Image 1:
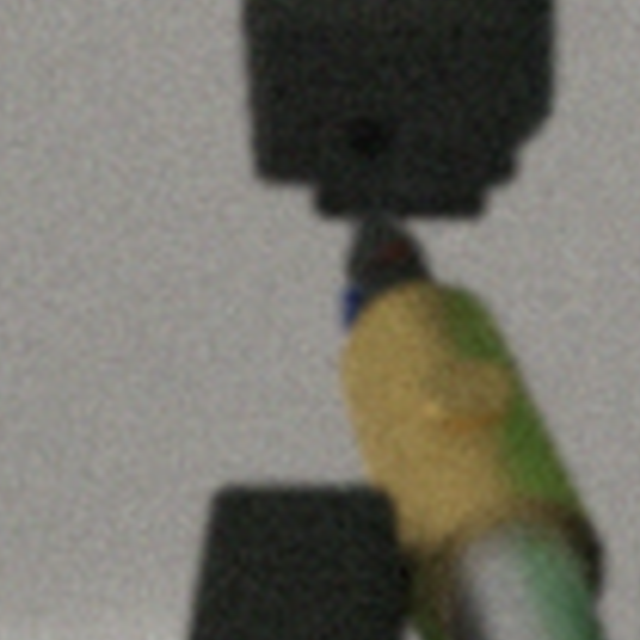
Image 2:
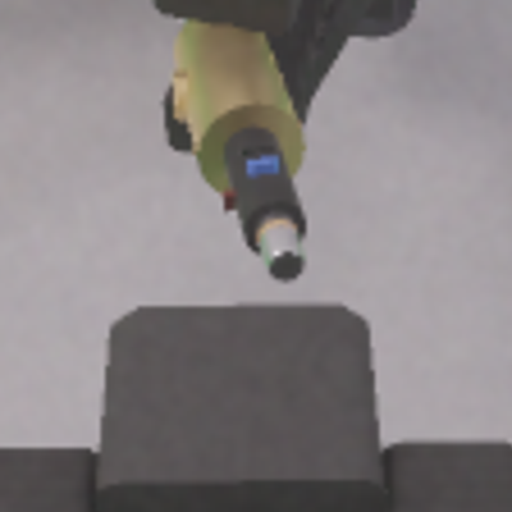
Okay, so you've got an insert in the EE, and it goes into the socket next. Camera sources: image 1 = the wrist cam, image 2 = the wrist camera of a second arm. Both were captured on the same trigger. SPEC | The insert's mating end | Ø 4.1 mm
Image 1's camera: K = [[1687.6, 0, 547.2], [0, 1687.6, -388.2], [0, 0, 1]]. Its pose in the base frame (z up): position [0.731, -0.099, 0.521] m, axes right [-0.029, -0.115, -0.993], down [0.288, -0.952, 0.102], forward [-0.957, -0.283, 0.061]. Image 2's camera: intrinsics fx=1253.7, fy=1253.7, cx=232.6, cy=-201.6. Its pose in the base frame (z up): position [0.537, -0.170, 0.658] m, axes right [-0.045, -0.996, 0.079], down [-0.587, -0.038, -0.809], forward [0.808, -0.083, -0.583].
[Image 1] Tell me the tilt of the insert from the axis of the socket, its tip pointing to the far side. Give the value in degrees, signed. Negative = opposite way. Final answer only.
13

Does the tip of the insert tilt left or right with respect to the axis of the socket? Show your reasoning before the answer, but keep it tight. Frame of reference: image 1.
Tip at [369, 224]
30 mm back along its center line: [453, 441]
If it were straight, that would be at [320, 518]
The difference has a component of 117.3 px right
At about 14.57 px/mm, that's 117.3 / 14.57 = 8.1 mm
Its tail end leans asin(8.1 / 30) = 16° that way, so its tip points left
So: left

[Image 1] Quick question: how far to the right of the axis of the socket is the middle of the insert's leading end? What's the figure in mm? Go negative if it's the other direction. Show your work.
Tip at [369, 224], socket at [370, 140]
Gap along the axis ≈ 10.7 mm
Pushed straight in, it lands at [382, 145]
Its miss has a component of 13.0 px right
Scale that way ≈ 10.97 px/mm
Offset = 13.0 / 10.97 = 1.2 mm
So: 1.2
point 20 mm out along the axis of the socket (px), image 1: [342, 296]
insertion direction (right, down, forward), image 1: [0.01, -0.33, 0.94]
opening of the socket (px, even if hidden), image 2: [284, 364]
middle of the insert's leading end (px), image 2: [286, 267]
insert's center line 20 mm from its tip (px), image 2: [252, 153]
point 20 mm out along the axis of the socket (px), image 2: [277, 181]
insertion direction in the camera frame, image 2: [0.00, 0.57, -0.82]
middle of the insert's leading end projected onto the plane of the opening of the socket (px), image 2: [290, 370]

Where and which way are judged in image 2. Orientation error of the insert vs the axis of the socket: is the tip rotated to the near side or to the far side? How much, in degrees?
18° to the near side
